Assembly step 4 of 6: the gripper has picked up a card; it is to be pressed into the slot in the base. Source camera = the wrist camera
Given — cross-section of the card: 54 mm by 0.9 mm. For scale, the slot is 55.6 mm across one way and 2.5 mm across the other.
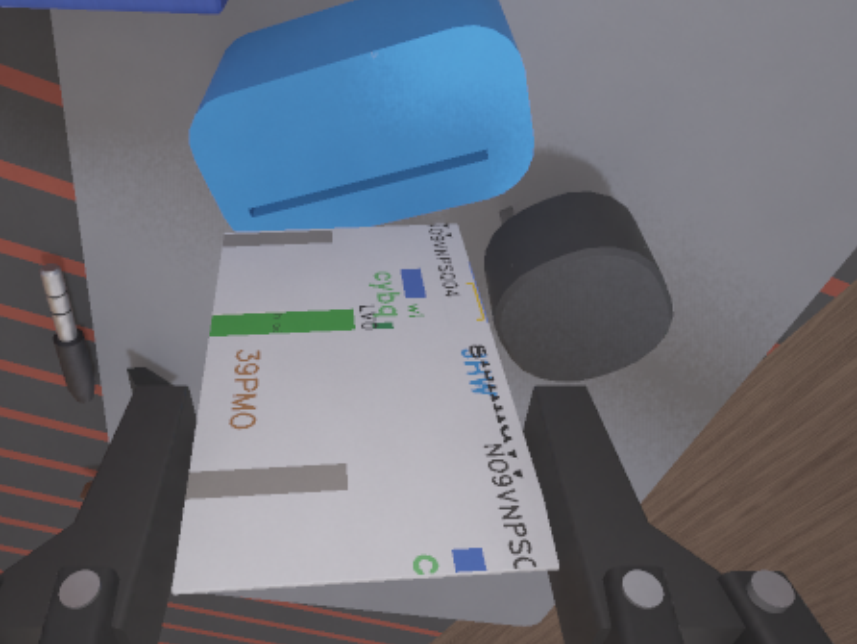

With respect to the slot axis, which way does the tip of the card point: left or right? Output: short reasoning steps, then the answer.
Tip at [341, 229]
50 mm back along its center line: [355, 387]
If it were straight, that would be at [328, 390]
The difference has a component of 26.1 px right
At about 5.64 px/mm, that's 26.1 / 5.64 = 4.6 mm
Its rear end leans asin(4.6 / 50) = 5° that way, so its tip points left
Answer: left

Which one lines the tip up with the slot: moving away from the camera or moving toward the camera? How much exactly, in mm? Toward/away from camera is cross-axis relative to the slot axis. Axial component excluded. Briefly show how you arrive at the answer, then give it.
Tip at [341, 229], slot at [364, 185]
Gap along the axis ≈ 2.7 mm
Pushed straight in, it lands at [342, 222]
Its miss has a component of 39.0 px away from the camera
Scale that way ≈ 3.74 px/mm
Offset = 39.0 / 3.74 = 10.4 mm
Answer: toward, 10.4 mm

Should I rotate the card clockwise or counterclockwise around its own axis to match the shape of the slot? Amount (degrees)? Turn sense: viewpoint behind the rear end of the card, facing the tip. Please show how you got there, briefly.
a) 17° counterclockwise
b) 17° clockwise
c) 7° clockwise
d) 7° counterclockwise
Across its tip, its midline runs from [230, 233] to [451, 224]
Matched to the slot, that would run from [239, 258] to [449, 197]
So it's rolled about 17° clockwise
Answer: a

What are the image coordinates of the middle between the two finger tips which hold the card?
[361, 418]

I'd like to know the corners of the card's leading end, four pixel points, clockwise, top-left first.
[230, 231], [451, 223], [450, 226], [231, 235]

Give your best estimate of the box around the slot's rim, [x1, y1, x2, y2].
[247, 149, 488, 217]

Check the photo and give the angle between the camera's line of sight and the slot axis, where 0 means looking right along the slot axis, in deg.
31°

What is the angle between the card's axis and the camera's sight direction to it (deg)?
34°

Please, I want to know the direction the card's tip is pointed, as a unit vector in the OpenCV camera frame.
[-0.07, -0.67, 0.74]

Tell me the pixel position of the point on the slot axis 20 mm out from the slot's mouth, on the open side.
[361, 236]

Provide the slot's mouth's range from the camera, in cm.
15.3 cm
